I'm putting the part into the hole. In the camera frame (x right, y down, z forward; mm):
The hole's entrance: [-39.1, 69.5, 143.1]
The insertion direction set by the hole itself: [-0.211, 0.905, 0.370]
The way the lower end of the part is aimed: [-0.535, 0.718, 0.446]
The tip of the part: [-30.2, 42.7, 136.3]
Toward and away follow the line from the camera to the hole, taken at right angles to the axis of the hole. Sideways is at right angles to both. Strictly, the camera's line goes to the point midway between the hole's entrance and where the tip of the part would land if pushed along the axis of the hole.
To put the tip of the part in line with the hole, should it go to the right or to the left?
Left
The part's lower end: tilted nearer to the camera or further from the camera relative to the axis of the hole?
Further
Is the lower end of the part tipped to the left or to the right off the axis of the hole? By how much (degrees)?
Left, 19 deg
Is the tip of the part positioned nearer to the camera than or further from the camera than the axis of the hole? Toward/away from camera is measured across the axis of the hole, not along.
Further
